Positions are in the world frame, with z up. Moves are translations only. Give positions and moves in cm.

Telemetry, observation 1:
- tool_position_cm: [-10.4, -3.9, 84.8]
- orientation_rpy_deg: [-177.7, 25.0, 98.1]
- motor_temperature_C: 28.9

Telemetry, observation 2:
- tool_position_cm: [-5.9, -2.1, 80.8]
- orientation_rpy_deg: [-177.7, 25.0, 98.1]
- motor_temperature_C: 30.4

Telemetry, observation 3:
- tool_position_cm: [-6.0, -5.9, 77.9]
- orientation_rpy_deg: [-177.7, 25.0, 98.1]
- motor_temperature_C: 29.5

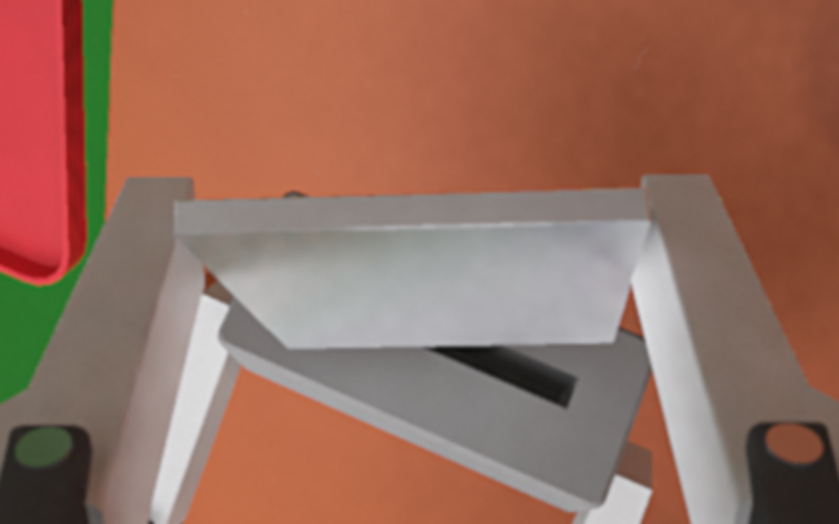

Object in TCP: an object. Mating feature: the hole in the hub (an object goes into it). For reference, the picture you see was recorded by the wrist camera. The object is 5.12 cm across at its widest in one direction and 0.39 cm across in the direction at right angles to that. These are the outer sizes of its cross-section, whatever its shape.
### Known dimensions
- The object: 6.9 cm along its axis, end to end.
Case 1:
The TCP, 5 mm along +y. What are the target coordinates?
[-6.0, -5.4, 77.9]
